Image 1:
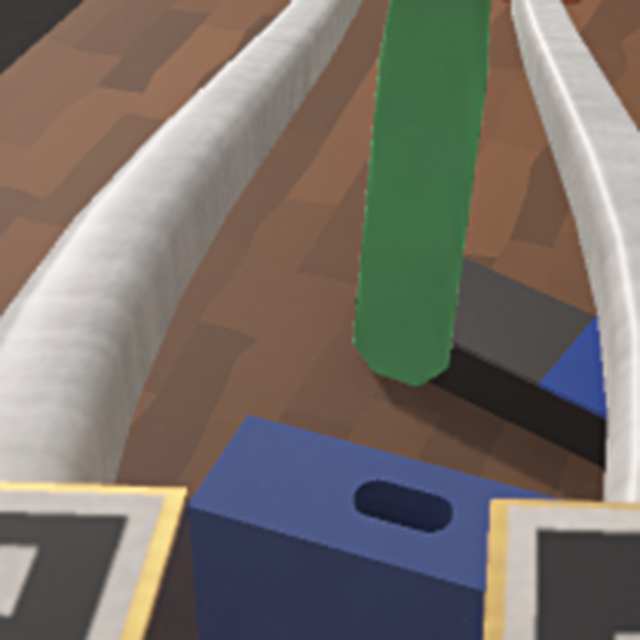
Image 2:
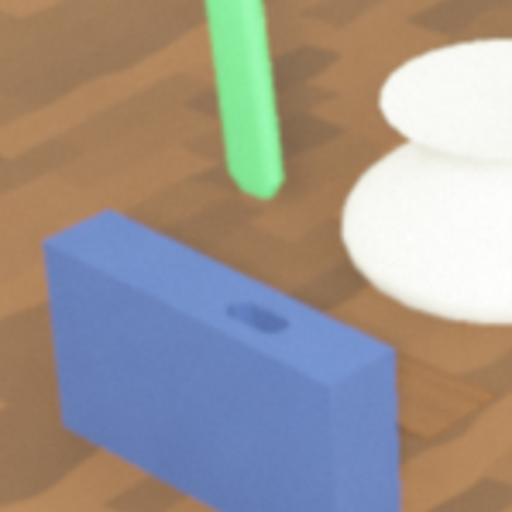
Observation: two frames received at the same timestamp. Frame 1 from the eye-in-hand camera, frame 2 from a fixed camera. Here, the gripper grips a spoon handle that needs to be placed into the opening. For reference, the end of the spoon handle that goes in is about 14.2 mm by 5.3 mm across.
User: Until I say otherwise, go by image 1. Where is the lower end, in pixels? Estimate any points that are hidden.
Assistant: [398, 371]
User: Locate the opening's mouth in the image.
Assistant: [403, 505]
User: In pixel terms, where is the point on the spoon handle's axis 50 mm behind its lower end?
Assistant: [432, 76]
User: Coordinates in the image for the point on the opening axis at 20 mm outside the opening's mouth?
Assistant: [404, 408]
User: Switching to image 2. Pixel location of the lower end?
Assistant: [258, 191]
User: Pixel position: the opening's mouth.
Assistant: [257, 317]
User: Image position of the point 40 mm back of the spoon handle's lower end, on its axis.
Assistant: [235, 13]
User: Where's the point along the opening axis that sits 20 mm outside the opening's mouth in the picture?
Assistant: [251, 236]
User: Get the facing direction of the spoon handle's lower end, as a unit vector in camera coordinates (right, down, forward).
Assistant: [0.03, 0.86, 0.52]
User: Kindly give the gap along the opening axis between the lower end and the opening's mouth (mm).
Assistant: 29.6 mm
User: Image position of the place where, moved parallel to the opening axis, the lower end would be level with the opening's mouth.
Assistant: [266, 312]
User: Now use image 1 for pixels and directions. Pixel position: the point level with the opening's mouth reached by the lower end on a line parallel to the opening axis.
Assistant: [396, 519]
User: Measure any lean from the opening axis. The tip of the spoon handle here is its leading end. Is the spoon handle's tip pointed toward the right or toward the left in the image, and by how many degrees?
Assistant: Toward the left, 4°
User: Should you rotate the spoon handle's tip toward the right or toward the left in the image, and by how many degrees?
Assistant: Toward the right, 4°
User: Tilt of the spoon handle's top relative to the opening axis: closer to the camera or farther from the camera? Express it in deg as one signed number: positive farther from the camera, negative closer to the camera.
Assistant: -1
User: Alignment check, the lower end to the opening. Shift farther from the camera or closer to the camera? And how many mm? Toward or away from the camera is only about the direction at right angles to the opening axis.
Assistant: farther, 2.5 mm
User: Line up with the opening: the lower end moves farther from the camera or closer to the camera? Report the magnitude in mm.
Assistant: farther, 2.5 mm
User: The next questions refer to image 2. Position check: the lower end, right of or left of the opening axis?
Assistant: right
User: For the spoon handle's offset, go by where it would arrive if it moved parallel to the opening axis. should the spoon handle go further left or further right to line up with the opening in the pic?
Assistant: further left
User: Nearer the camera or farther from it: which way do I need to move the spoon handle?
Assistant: Nearer the camera.
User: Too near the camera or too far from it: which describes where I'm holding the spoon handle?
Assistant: Too far from it.
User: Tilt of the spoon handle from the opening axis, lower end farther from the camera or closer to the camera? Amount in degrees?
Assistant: closer, 3 degrees
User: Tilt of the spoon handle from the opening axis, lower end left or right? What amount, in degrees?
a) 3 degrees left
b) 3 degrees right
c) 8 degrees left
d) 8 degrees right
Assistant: b
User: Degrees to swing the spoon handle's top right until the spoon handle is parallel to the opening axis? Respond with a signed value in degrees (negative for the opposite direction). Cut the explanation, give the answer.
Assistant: 3
